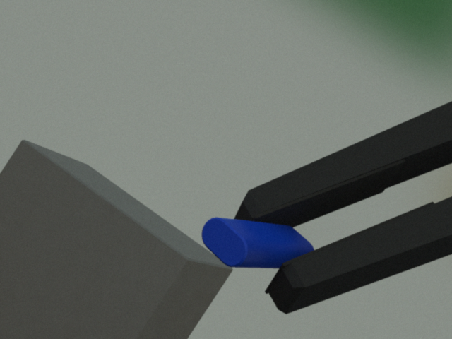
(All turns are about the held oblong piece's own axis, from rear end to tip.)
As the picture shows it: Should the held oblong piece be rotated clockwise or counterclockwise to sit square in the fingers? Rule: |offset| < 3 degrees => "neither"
clockwise
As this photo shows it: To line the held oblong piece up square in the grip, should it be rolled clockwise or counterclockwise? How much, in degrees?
17.7 degrees clockwise
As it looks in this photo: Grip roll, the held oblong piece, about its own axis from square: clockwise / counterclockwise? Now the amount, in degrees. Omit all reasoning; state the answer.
17.7 degrees counterclockwise
